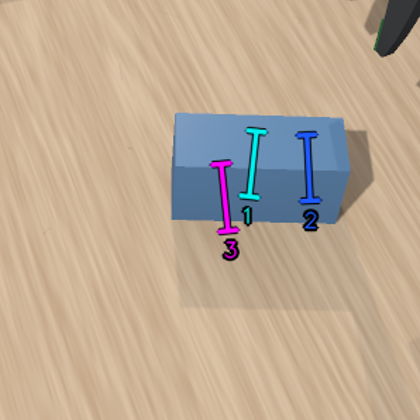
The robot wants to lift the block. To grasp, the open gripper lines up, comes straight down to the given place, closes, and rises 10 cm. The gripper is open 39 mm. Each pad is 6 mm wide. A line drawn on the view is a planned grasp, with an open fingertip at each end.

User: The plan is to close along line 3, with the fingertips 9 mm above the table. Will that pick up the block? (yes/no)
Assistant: no
